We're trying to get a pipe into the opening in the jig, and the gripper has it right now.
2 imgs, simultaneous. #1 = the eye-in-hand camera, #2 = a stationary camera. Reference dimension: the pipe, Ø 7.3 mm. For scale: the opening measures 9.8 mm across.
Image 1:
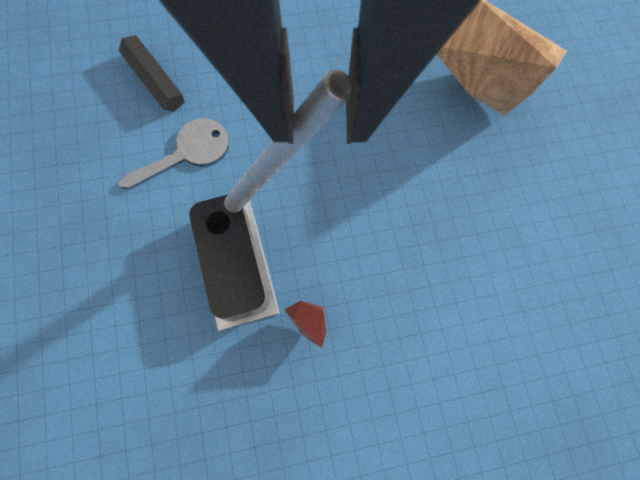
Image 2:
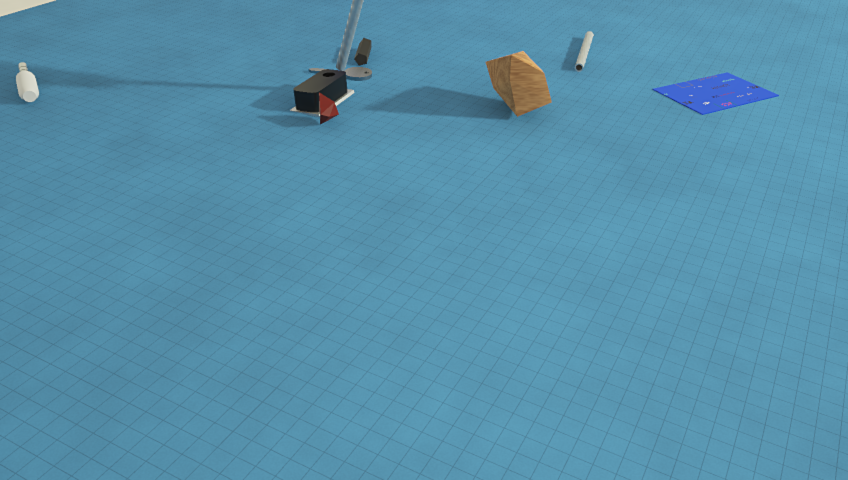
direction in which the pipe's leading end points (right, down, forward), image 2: [-0.29, 0.62, 0.73]
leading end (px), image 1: [233, 203]
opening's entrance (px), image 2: [328, 74]

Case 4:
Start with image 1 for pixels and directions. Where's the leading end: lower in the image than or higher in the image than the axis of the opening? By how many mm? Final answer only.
higher, 6 mm

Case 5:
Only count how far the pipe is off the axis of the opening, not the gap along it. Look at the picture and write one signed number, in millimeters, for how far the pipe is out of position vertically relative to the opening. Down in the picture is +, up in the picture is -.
-6 mm
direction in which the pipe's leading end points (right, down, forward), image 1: [-0.43, 0.22, 0.88]
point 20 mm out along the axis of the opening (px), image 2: [326, 48]
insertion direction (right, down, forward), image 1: [0.00, 0.26, 0.97]
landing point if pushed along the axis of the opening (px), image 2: [341, 74]
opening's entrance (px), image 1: [217, 222]

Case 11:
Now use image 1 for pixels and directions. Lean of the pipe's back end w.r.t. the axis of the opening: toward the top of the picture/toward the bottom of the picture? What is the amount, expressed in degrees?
down, 0.9°

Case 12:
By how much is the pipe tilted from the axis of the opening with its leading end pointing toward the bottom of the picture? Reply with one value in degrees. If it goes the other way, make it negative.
-0.9
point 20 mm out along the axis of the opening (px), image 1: [205, 206]
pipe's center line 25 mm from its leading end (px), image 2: [347, 40]

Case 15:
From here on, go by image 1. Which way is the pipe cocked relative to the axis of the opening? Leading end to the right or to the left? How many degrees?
left, 25.5°
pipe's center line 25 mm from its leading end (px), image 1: [252, 182]
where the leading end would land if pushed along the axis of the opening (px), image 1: [235, 208]
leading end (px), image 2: [340, 67]

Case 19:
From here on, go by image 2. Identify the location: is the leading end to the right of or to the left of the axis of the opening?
right
